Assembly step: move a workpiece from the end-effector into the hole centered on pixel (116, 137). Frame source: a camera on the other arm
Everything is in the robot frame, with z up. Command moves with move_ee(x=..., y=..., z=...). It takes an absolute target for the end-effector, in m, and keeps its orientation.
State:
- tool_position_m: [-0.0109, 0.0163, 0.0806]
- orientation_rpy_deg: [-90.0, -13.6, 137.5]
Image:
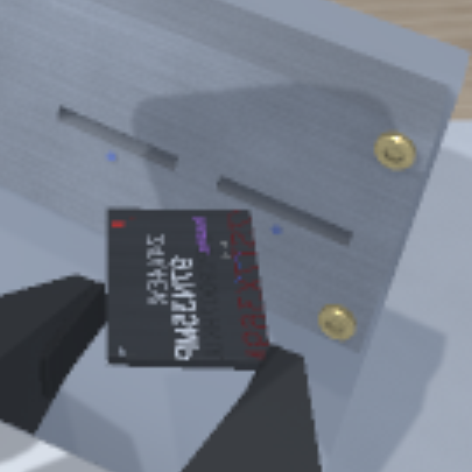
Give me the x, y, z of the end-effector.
[-0.0109, 0.0163, 0.0806]
